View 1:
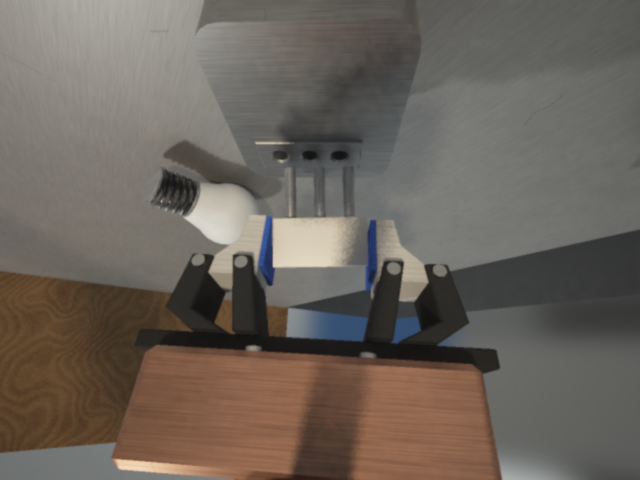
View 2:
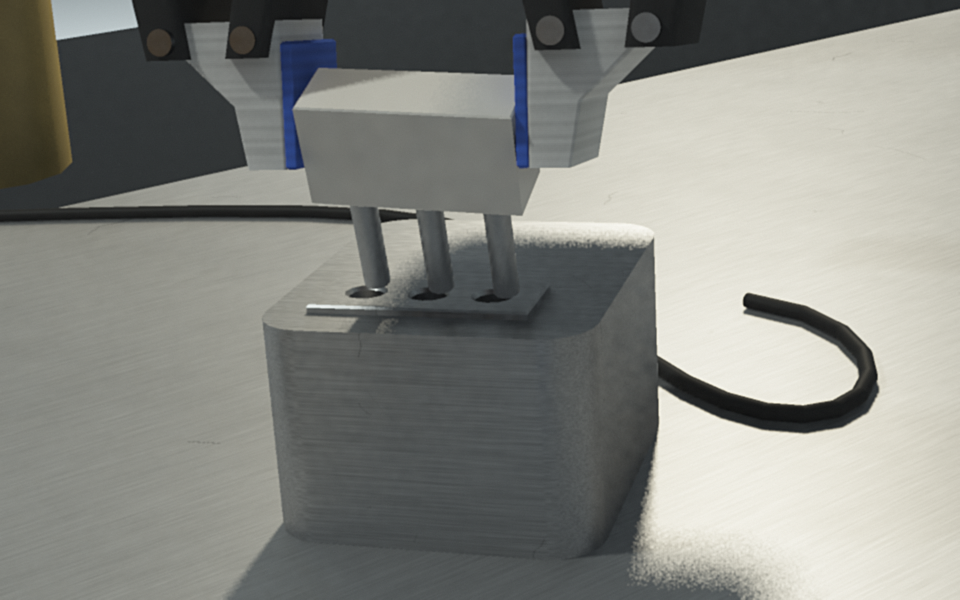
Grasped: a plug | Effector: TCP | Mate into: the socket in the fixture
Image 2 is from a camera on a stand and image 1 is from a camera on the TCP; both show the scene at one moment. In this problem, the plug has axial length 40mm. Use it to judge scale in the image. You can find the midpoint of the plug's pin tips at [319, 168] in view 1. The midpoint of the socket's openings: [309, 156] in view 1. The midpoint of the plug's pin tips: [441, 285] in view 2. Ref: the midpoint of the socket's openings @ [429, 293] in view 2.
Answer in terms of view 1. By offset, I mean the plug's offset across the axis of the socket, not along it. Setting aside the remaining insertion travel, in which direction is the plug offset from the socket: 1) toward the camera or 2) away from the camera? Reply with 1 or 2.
2
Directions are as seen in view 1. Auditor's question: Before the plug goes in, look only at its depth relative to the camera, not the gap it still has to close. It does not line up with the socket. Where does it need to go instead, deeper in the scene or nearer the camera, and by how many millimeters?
Nearer the camera, 3 mm
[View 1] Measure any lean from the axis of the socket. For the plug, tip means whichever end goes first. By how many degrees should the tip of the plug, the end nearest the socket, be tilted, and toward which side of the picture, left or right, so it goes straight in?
4° to the right
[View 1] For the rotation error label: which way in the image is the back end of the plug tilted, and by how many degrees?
Right, 4°
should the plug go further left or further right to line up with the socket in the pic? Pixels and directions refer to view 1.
further left
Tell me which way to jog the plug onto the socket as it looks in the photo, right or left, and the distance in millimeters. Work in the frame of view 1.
Left, 4 millimeters
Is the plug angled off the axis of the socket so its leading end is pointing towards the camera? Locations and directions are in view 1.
yes
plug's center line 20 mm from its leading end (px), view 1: [320, 216]
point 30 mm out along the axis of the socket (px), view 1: [305, 224]
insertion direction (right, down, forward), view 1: [0.04, -0.93, 0.36]
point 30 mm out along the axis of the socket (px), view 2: [417, 131]
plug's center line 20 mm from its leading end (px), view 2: [427, 193]
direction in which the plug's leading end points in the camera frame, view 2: [0.11, 0.78, 0.61]
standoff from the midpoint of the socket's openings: 3 mm
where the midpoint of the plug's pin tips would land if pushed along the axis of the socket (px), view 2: [442, 300]
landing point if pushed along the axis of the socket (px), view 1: [319, 162]
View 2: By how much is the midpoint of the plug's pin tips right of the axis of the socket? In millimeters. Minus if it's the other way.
+2
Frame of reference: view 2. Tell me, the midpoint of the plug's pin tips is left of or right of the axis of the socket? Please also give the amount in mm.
2 mm right
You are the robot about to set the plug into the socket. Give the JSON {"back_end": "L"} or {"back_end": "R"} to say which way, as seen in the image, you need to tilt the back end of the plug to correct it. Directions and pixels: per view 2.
{"back_end": "R"}
